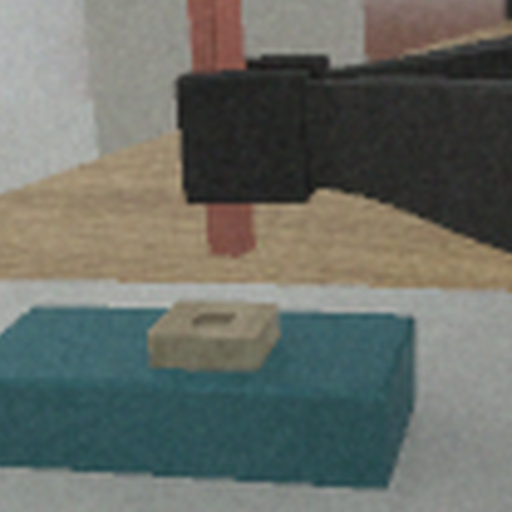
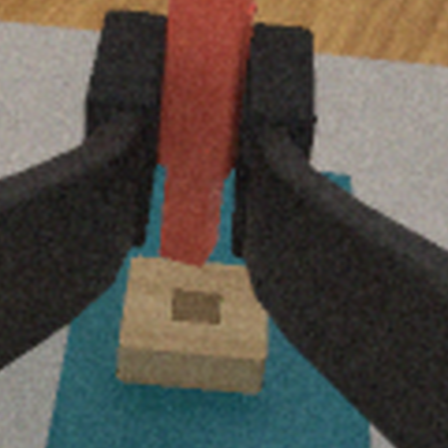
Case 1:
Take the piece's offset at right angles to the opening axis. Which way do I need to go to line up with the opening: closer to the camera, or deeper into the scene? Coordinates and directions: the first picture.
Deeper into the scene.

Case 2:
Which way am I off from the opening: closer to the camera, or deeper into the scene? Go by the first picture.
Closer to the camera.

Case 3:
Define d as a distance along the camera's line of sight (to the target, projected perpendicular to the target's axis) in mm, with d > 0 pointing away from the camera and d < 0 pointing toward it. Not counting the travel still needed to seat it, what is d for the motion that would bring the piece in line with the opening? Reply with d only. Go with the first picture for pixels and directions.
2

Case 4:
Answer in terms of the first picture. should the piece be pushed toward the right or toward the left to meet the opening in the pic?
toward the left

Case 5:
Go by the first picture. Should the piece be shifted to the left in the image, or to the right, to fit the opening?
It should be shifted to the left.

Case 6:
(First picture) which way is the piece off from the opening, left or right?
right
